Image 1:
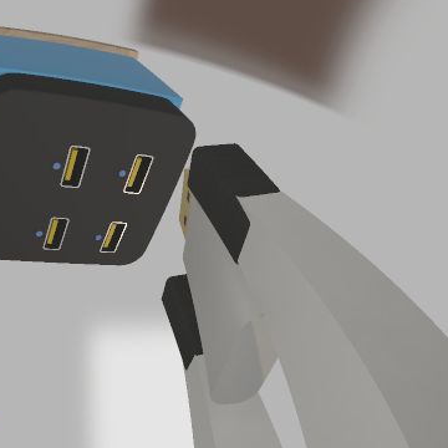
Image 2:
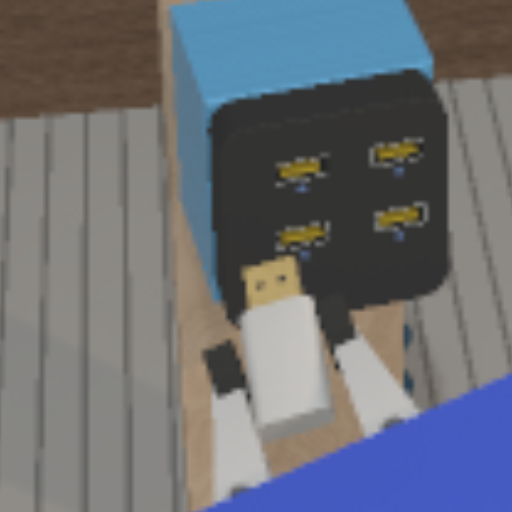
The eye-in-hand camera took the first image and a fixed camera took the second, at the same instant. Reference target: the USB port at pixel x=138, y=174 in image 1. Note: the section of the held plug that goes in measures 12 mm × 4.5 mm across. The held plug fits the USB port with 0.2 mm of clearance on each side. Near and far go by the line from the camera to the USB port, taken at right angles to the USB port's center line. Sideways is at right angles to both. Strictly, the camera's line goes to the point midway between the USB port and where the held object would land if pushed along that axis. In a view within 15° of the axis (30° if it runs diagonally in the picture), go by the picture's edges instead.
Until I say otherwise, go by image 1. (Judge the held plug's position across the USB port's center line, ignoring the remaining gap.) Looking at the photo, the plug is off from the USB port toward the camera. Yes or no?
Yes
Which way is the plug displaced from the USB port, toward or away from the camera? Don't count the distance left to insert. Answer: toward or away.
toward
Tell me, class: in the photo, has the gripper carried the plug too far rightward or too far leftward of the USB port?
It has carried it too far rightward.
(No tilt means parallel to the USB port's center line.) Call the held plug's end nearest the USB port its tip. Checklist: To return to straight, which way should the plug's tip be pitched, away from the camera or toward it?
The tip should be pitched 16° toward the camera.
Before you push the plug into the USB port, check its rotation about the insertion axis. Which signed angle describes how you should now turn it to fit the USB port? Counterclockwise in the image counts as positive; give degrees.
-15°
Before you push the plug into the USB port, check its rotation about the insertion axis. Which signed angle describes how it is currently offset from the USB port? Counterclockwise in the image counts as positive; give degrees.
+15°
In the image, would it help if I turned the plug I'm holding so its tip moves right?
No
